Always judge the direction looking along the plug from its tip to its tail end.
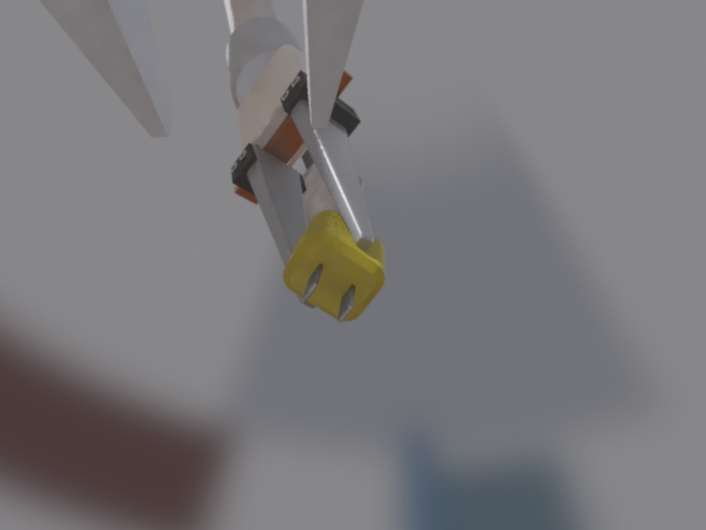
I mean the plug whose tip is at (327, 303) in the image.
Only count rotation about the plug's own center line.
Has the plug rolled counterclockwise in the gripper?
yes
